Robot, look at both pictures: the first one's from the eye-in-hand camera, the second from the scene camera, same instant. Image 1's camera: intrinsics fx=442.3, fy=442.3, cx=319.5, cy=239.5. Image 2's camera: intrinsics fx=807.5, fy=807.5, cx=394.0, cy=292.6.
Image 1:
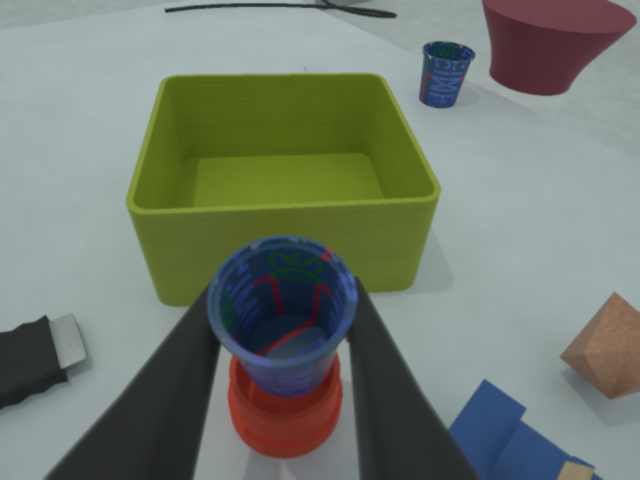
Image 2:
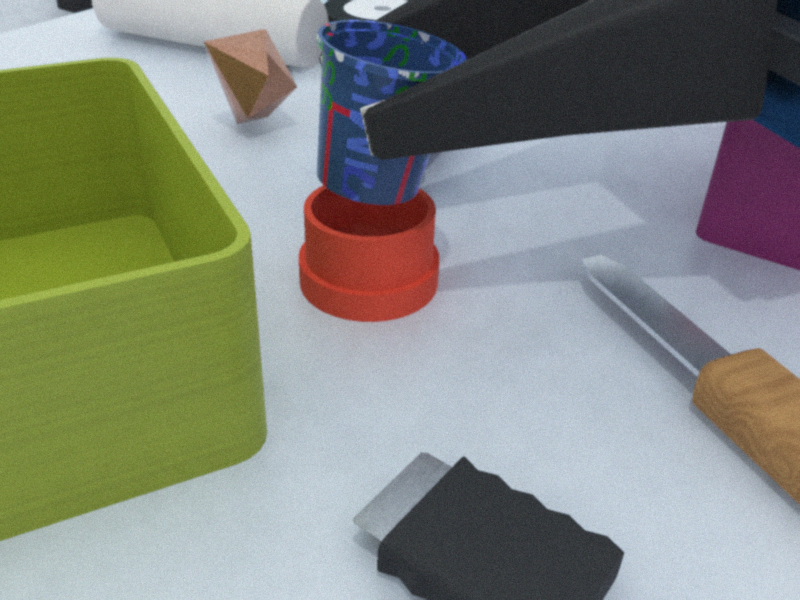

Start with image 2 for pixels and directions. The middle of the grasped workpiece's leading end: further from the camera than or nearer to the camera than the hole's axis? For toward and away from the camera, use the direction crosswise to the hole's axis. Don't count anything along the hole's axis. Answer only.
further
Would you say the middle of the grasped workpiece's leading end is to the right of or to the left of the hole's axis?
left
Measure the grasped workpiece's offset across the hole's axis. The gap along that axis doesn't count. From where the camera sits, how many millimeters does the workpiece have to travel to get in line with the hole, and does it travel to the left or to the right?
0.7 mm, to the right
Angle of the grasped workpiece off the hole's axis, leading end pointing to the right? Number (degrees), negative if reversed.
-9.0
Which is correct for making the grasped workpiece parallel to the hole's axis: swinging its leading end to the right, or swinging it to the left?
right
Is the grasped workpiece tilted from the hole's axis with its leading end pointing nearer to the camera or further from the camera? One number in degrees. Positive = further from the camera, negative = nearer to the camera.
-1.1
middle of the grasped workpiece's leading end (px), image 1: (289, 353)
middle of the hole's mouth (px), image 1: (285, 366)
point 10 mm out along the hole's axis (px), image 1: (284, 349)
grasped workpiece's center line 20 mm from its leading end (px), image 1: (285, 324)
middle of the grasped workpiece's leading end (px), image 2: (367, 179)
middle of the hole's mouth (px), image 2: (369, 206)
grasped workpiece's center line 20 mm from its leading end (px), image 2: (380, 110)
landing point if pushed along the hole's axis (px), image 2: (367, 204)
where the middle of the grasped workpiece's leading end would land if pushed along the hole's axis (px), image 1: (289, 365)
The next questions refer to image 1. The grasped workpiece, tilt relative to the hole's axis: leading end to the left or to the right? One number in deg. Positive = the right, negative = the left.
2.4
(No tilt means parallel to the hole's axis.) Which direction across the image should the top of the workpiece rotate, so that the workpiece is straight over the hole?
Right
